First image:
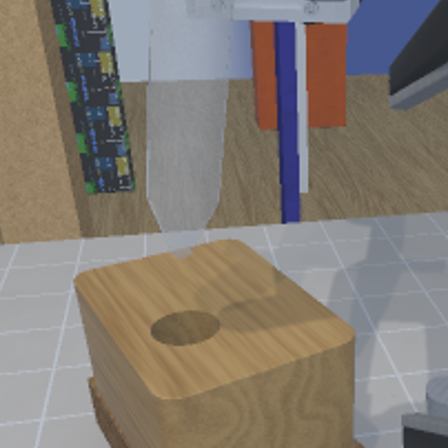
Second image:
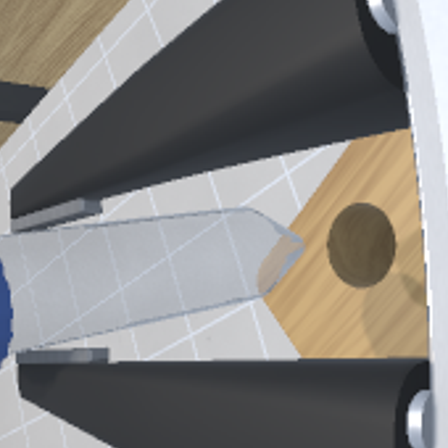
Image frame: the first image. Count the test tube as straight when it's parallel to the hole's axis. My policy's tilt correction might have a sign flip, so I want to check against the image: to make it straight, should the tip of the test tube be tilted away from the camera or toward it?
The tip should be tilted toward the camera.
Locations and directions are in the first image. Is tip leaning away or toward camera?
away
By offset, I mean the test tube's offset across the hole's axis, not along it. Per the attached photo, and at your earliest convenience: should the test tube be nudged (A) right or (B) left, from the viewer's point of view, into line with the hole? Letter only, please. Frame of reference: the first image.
B
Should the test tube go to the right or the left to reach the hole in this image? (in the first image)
The left
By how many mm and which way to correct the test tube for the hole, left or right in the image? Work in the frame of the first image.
1.2 mm left
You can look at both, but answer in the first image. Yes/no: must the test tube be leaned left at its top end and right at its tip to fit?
yes
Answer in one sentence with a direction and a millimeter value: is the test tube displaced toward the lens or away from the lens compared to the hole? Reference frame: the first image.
It is displaced 1.5 mm toward the lens.
